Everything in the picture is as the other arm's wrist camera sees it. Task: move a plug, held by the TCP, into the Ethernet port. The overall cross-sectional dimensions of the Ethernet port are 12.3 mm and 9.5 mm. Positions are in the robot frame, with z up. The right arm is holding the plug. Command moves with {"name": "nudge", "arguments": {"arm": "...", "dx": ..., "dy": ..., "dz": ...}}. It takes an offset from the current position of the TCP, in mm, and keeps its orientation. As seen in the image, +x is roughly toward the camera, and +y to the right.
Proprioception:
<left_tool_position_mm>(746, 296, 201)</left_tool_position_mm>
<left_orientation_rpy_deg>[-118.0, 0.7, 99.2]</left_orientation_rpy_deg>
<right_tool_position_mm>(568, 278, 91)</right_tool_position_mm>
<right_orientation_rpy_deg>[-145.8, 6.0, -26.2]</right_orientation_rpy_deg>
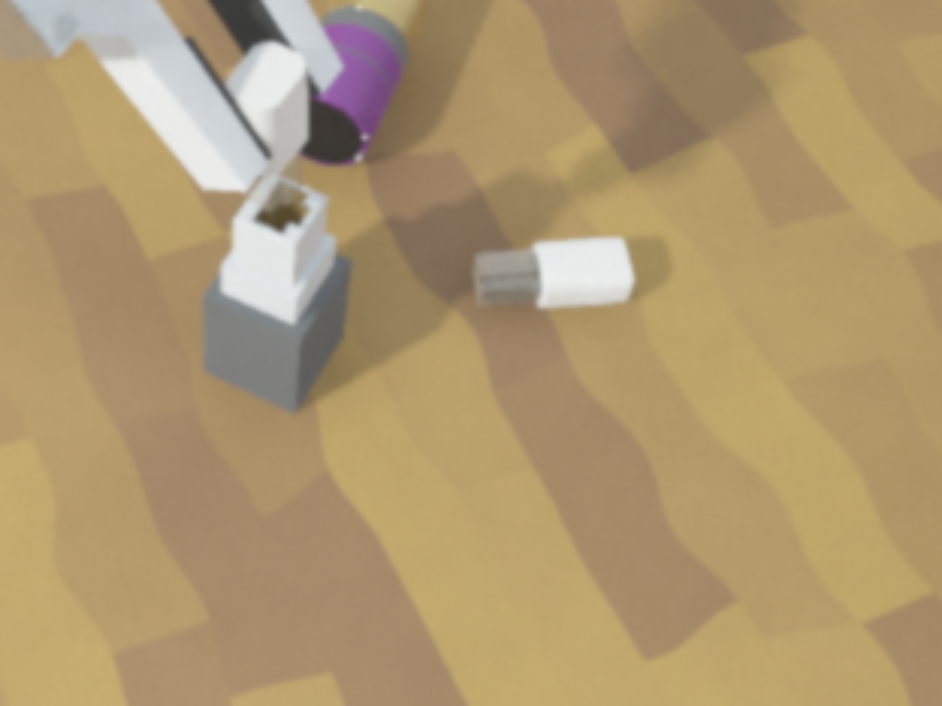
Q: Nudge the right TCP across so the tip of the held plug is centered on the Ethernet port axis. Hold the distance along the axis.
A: {"name": "nudge", "arguments": {"arm": "right", "dx": -4, "dy": 1, "dz": 0}}

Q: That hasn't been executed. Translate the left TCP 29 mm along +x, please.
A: {"name": "nudge", "arguments": {"arm": "left", "dx": 29, "dy": 0, "dz": 0}}
